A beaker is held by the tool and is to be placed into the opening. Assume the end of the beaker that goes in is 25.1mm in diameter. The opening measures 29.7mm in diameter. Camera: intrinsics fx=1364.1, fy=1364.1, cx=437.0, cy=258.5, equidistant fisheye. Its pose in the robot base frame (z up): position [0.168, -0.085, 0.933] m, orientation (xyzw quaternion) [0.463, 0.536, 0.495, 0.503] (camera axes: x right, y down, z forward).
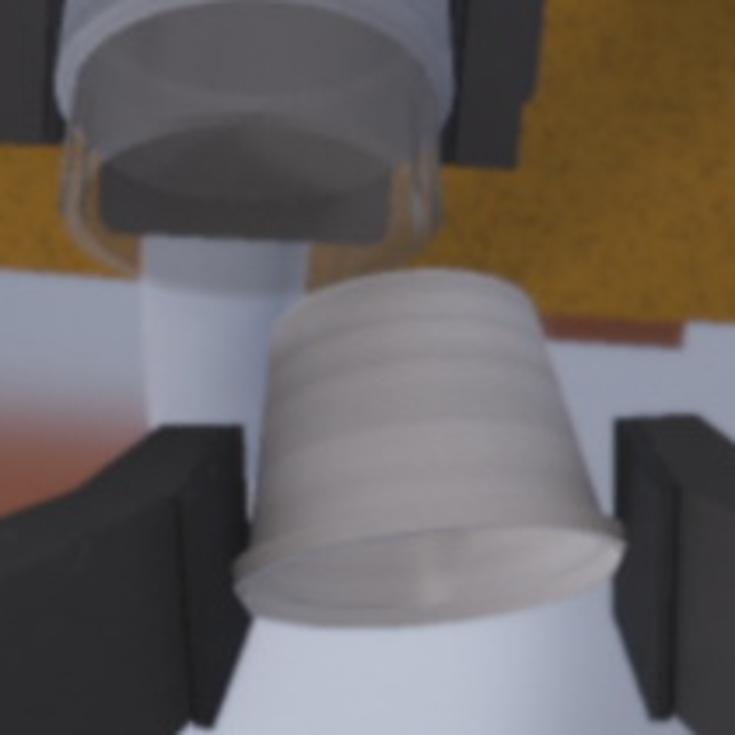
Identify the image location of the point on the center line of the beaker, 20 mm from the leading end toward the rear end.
(425,534)
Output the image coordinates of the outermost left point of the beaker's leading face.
(270,340)
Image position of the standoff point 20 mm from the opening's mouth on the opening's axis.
(245,436)
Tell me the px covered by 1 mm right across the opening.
11.5
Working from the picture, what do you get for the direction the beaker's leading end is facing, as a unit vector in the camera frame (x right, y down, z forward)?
[-0.11, -0.88, 0.46]
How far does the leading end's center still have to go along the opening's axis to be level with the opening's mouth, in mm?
4.4 mm
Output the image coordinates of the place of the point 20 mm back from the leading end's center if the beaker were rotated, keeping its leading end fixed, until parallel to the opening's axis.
(410,536)
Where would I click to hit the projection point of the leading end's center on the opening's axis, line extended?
(249,263)
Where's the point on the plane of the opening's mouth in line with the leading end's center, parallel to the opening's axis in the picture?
(401,289)
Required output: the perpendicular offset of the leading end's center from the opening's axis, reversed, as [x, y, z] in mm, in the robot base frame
[-12.9, -14.1, -5.4]
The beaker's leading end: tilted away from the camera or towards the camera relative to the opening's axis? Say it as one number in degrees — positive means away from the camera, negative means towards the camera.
1
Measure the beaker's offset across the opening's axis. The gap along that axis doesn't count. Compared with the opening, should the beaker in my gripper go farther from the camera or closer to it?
It should go closer to the camera.
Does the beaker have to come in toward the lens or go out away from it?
in
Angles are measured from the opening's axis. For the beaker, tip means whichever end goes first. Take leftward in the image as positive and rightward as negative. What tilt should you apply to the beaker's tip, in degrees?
-4°
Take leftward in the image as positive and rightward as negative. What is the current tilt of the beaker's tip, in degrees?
4°
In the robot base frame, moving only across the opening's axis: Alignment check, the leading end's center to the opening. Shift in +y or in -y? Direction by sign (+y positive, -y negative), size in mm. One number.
-14.1
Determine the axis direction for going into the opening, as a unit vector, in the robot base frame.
[0.46, -0.08, -0.88]
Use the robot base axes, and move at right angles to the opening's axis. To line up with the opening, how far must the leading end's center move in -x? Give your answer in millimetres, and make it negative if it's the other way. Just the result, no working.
12.9
